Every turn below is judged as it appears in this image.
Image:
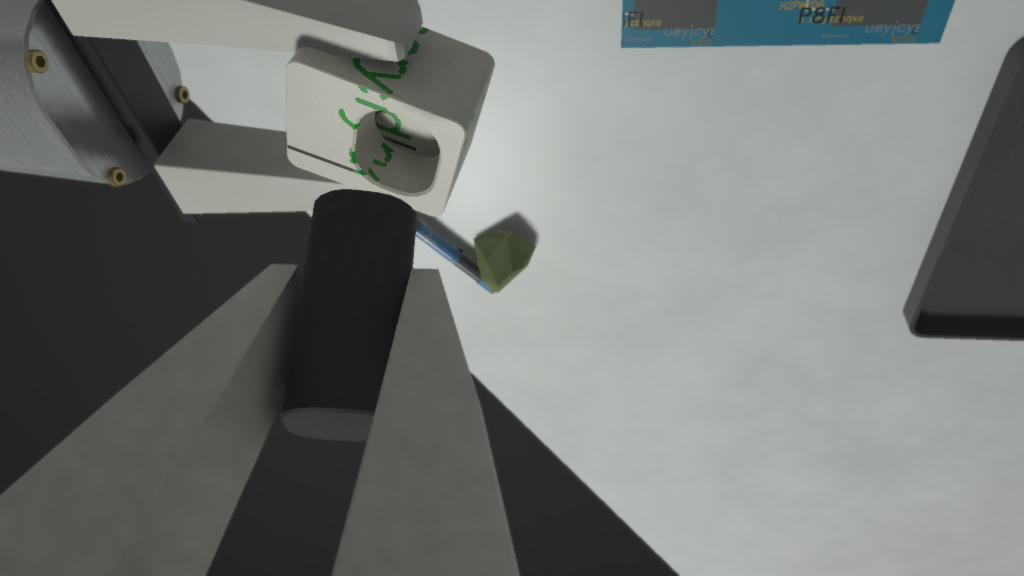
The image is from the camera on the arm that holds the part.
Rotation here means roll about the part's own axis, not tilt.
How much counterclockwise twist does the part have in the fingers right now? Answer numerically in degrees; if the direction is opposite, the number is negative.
-10
